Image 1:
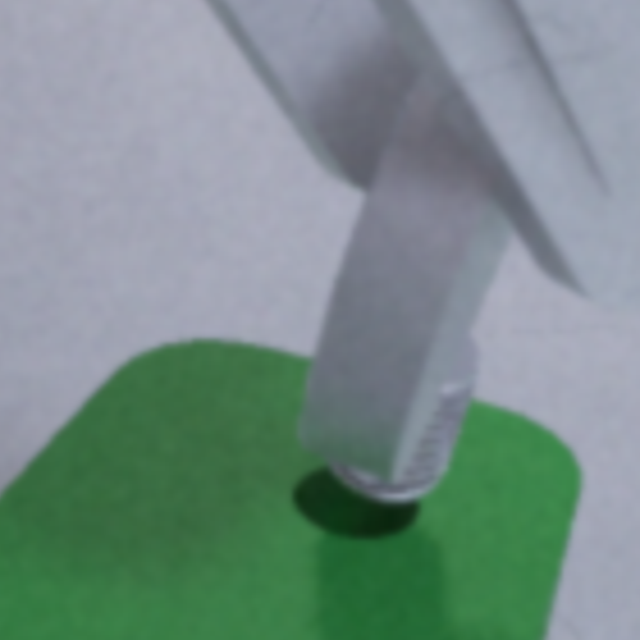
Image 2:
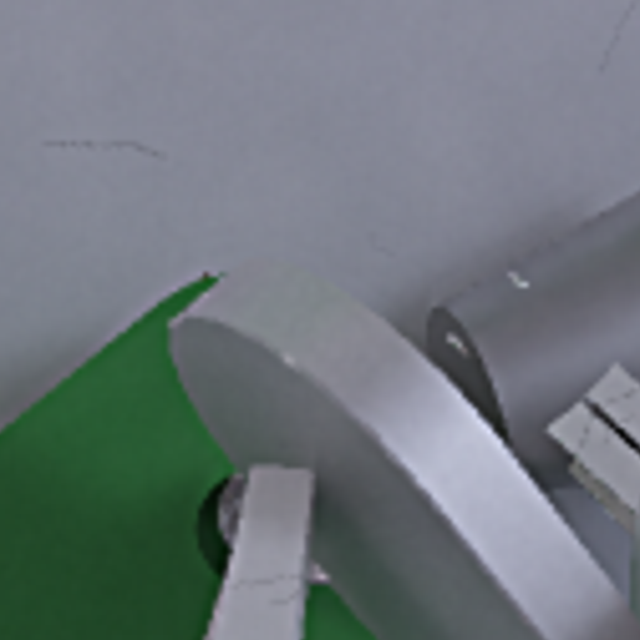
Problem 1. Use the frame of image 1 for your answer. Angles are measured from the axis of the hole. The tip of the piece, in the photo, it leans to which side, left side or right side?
left
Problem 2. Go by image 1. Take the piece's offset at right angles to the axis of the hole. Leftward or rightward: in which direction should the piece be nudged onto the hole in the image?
Leftward
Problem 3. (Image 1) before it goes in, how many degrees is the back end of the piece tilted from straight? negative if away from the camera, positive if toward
+12°
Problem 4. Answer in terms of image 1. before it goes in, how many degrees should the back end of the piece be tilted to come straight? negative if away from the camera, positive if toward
-12°
